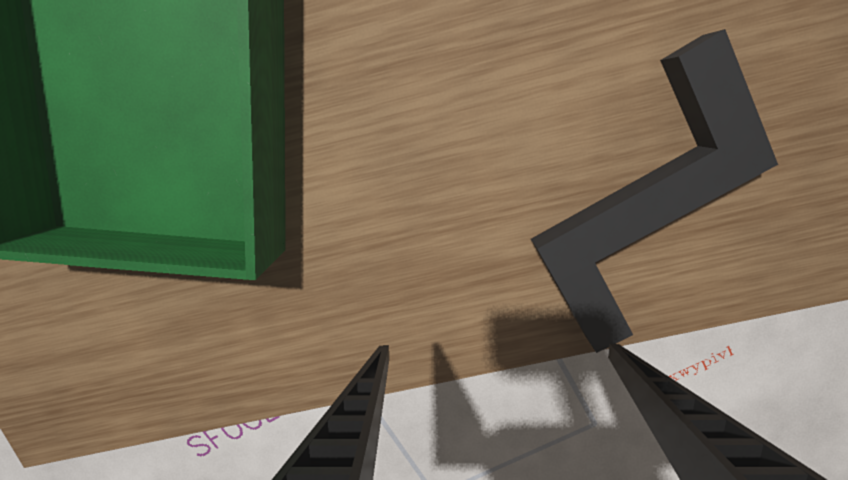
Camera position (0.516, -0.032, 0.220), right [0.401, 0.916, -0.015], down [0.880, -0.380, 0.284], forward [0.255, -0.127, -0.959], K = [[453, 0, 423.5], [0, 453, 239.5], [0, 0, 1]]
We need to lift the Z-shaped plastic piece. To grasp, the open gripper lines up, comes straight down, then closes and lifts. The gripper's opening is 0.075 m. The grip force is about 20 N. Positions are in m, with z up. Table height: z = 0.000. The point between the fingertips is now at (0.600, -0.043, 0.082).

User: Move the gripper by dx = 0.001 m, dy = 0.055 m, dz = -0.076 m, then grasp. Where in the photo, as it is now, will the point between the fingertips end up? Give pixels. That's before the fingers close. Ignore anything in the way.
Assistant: (581, 232)

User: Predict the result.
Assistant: It's held firmly, and lifts cleanly.

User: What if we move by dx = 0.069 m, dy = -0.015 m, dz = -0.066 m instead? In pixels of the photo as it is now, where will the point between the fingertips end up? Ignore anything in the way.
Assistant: (500, 402)

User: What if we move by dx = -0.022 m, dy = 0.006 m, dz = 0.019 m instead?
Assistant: (500, 315)
